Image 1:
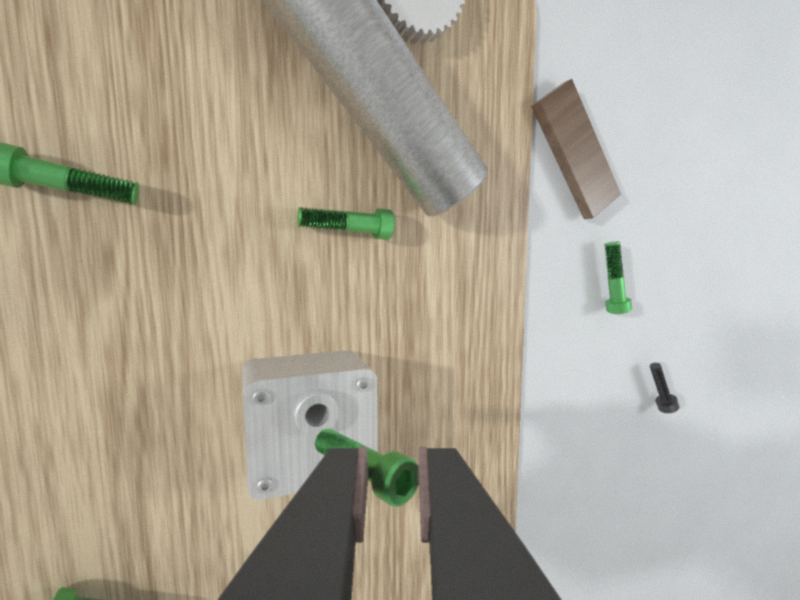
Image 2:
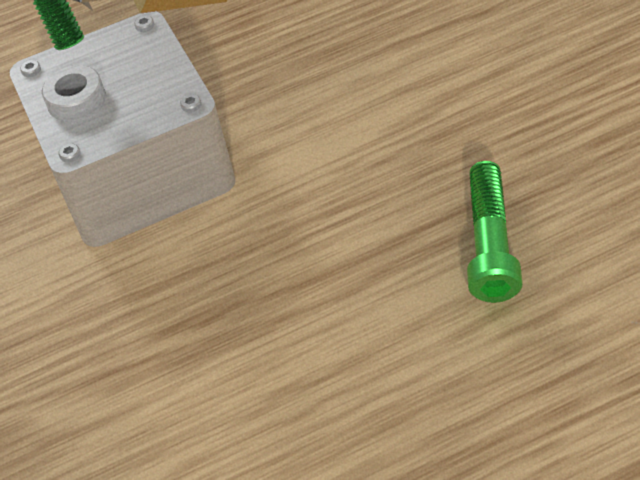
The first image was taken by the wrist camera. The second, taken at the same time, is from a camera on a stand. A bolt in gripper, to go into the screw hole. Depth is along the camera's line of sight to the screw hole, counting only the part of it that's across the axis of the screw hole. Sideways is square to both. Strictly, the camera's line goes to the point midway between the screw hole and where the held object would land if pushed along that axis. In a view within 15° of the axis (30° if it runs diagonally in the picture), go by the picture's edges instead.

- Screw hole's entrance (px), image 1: (317, 415)
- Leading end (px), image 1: (324, 440)
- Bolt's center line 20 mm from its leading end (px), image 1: (363, 461)
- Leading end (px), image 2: (70, 43)
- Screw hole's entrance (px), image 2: (70, 84)
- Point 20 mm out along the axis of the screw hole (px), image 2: (46, 22)
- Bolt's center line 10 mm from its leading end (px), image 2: (52, 5)
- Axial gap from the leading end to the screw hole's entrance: 1.18 cm
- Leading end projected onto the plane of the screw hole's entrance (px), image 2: (83, 79)
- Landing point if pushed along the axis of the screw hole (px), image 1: (318, 425)
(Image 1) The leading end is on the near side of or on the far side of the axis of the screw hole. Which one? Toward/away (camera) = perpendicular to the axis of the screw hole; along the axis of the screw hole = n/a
Far side
